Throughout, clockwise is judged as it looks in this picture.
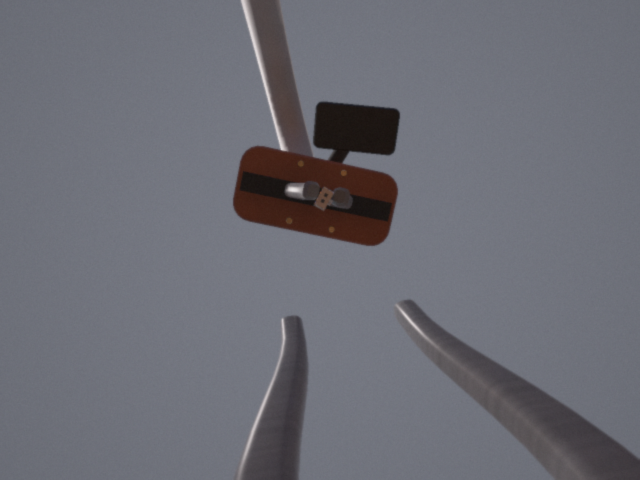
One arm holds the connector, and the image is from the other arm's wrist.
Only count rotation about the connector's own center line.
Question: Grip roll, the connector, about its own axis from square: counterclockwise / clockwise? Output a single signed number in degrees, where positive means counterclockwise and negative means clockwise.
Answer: -18
